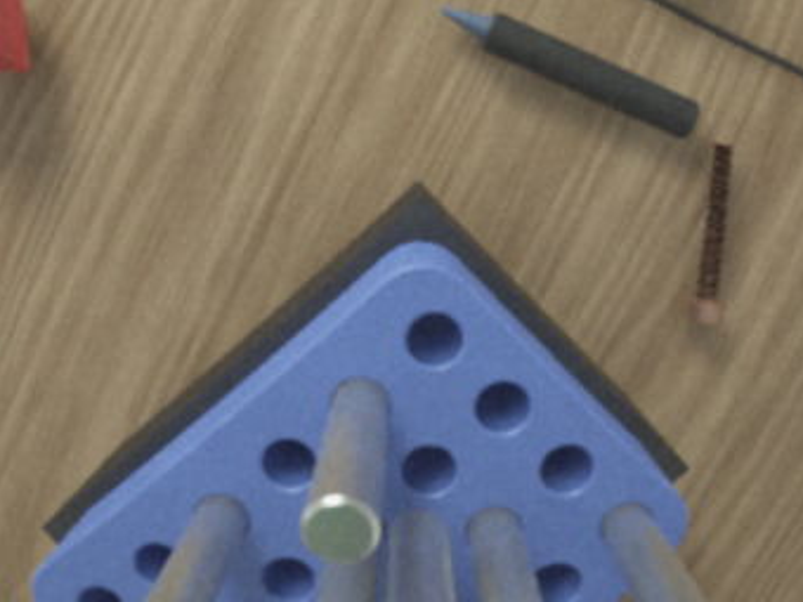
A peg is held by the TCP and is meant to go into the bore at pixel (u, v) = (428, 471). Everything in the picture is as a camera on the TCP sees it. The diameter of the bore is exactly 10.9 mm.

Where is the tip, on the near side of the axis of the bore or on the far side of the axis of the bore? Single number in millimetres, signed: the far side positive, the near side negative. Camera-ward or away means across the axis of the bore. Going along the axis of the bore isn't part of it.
7.5

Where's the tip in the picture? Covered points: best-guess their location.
[418, 532]

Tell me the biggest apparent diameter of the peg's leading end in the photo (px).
48 px

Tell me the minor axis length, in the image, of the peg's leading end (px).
40 px

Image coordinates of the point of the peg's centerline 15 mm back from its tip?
[420, 570]

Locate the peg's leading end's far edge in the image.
[419, 552]

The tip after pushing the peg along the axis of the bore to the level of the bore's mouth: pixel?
[417, 505]

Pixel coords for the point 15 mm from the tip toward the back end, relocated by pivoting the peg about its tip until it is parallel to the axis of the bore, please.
[420, 570]
